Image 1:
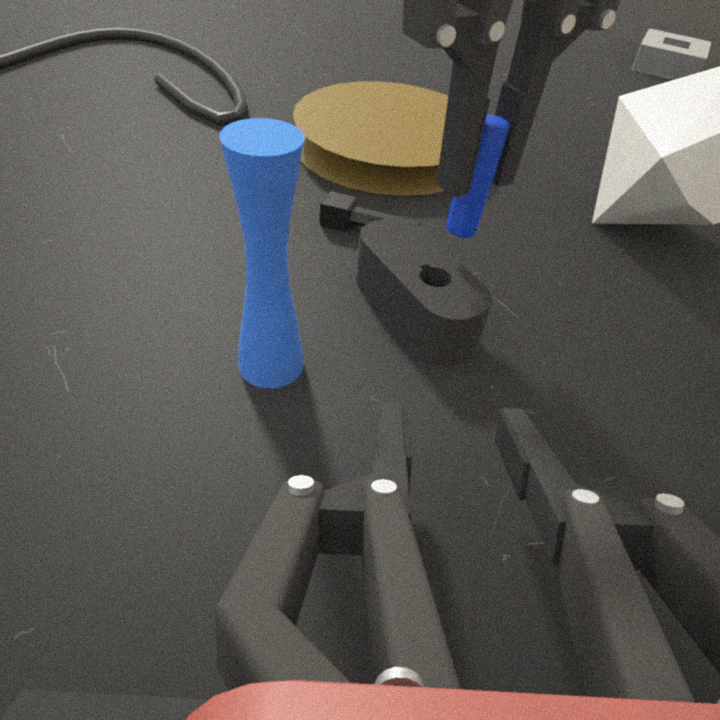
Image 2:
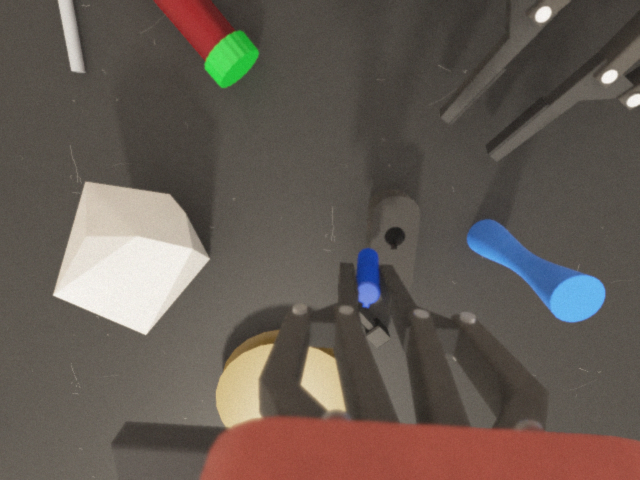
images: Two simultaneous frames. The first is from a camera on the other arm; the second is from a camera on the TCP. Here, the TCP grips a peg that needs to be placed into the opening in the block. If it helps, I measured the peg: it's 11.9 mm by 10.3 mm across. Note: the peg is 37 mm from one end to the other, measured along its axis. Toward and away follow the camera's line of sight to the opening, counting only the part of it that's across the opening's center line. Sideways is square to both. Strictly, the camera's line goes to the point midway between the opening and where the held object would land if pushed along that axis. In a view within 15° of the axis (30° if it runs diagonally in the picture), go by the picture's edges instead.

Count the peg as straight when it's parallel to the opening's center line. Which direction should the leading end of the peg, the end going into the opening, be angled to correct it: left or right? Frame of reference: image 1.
right
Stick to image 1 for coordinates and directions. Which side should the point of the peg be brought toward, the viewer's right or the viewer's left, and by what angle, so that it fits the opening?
The viewer's right, 3°
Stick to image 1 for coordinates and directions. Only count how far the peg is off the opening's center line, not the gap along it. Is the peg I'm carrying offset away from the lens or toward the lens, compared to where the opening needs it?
It's offset away from the lens.
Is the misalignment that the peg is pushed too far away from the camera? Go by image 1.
Yes
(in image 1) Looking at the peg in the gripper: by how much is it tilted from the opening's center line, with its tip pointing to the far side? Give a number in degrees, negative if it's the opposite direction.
-7
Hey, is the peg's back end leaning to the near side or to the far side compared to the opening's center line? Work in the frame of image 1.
far side
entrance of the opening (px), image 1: (435, 276)
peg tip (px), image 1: (460, 231)
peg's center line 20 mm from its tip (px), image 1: (477, 174)
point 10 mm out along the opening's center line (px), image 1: (440, 251)
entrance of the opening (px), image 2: (394, 236)
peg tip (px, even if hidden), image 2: (367, 256)
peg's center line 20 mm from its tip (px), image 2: (367, 274)
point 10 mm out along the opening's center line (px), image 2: (398, 242)
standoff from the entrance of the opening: 9 mm
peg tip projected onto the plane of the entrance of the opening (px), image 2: (366, 251)
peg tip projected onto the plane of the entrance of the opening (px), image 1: (455, 252)
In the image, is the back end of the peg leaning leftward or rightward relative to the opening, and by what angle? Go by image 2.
Leftward, 7°
